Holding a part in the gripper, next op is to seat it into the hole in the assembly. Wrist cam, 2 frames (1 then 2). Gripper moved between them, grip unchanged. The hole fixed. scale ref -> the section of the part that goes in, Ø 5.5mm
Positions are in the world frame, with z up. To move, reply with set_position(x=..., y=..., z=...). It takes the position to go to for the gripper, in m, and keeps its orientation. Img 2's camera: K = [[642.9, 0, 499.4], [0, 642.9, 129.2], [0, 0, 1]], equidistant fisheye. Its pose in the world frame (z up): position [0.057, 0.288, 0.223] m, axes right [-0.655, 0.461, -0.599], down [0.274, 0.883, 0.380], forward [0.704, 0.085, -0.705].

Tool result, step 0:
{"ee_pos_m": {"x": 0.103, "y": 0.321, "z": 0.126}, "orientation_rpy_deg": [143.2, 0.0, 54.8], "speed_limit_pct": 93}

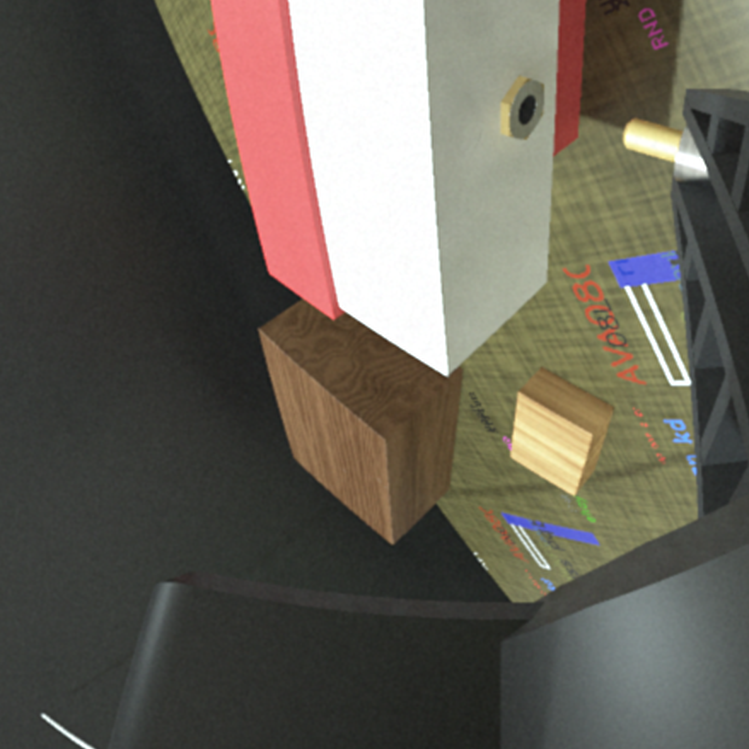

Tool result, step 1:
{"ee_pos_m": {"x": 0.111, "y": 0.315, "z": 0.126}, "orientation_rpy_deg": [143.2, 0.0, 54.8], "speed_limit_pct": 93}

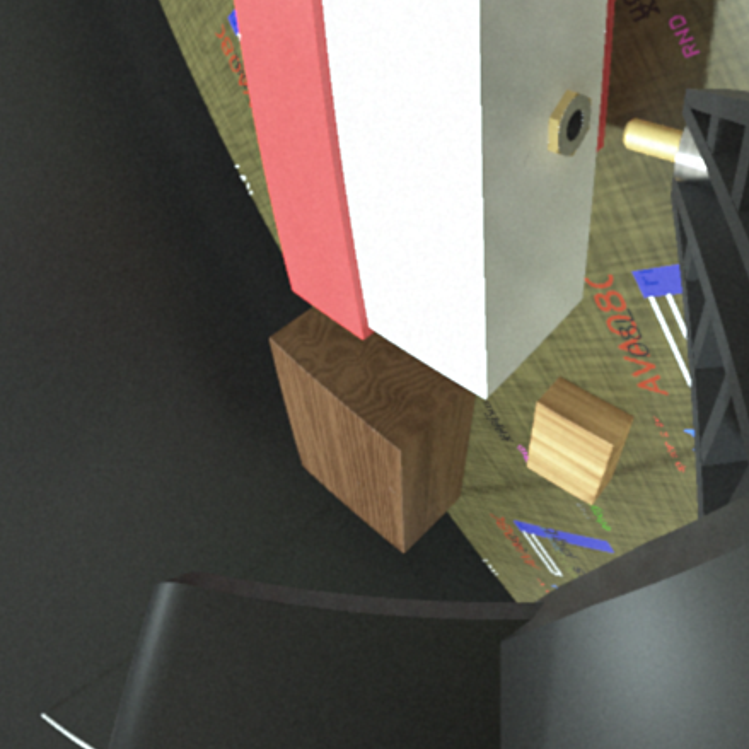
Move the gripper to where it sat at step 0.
set_position(x=0.103, y=0.321, z=0.126)
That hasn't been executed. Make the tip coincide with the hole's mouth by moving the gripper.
set_position(x=0.118, y=0.310, z=0.130)
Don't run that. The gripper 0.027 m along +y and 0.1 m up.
set_position(x=0.111, y=0.342, z=0.226)
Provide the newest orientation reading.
[143.2, 0.0, 54.8]
